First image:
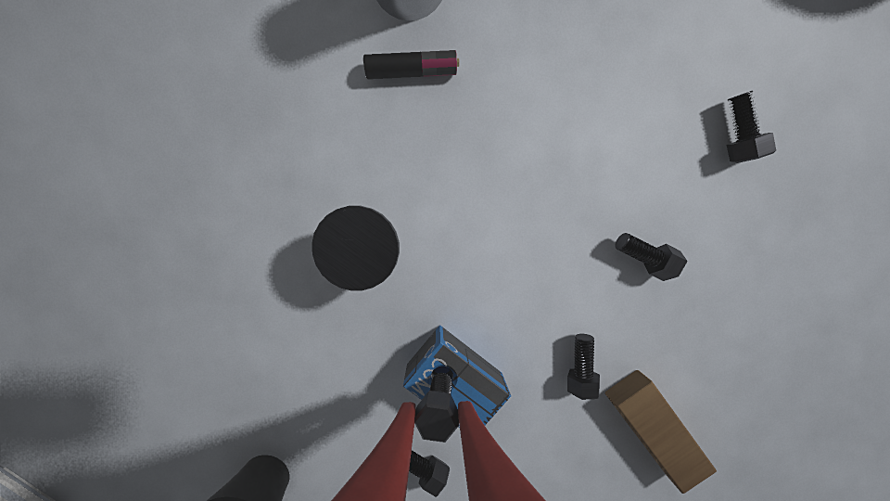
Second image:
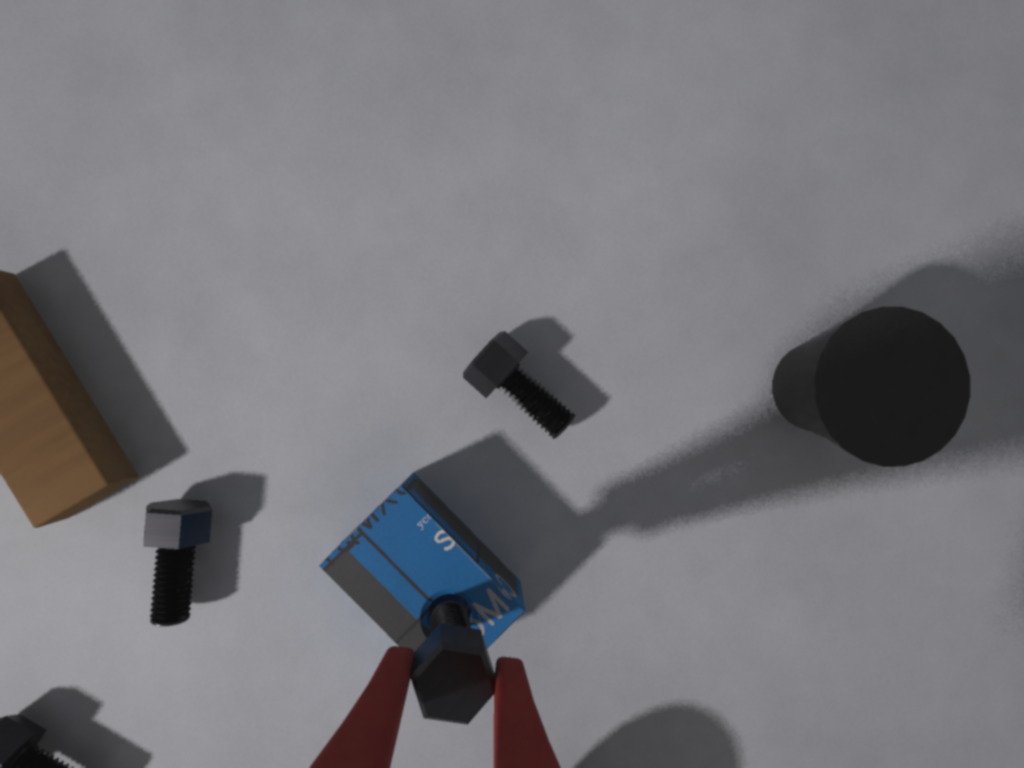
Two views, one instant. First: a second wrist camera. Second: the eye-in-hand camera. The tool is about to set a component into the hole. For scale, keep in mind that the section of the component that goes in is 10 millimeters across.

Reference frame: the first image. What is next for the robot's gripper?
Swing the component's back end 5° right, pivoting on its tip. Then push it straight in.
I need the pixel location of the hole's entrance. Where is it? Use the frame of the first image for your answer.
(442, 378)
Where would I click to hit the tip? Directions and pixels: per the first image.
(441, 381)
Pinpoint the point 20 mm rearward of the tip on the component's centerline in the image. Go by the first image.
(438, 406)
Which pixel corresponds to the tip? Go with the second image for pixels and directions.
(449, 619)
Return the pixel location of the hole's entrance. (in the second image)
(449, 618)
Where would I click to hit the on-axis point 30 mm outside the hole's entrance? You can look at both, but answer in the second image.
(439, 676)
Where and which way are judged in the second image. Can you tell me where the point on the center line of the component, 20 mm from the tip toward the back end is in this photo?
(452, 656)
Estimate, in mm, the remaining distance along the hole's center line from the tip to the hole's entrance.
1.6 mm
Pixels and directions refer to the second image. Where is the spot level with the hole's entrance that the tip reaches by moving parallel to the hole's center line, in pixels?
(450, 616)
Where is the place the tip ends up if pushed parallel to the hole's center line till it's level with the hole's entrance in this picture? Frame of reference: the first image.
(441, 379)
